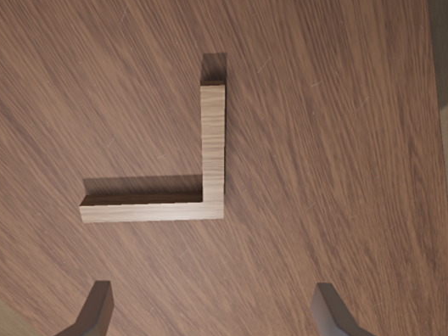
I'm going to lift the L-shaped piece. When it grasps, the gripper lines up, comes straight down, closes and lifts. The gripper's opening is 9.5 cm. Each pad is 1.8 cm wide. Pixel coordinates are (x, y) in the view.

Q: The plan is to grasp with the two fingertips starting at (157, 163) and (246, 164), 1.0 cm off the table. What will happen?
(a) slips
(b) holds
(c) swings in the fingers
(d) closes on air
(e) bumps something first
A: b
